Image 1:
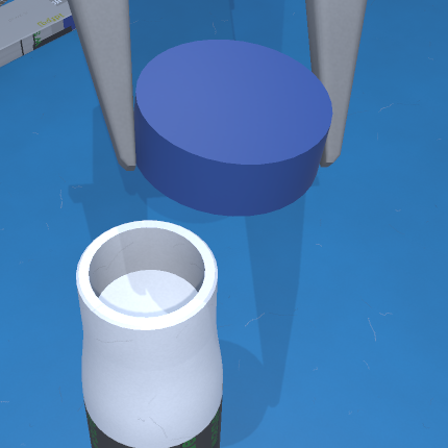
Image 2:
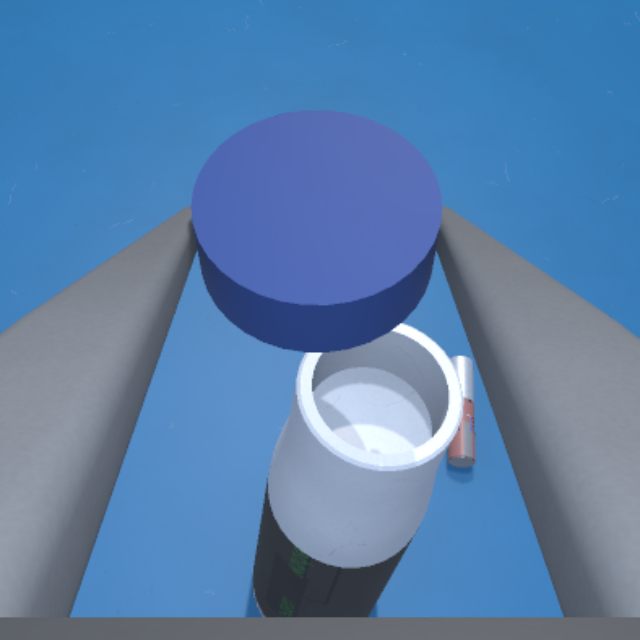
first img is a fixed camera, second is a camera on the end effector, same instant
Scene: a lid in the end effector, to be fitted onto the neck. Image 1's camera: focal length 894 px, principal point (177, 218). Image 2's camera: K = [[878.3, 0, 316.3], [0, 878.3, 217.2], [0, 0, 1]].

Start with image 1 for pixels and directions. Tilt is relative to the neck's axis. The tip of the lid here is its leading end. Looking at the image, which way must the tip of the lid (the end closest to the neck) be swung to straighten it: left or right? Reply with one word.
right
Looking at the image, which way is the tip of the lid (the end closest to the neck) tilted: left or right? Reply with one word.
left
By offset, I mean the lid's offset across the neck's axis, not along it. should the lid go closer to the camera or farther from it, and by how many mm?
farther from the camera, 1.3 mm
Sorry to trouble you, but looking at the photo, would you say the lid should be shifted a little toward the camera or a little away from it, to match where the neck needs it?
away
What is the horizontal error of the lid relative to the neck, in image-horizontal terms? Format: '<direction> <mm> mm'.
right 19.6 mm
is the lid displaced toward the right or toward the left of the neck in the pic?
toward the right
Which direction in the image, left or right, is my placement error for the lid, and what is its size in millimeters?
Right, 19.6 mm
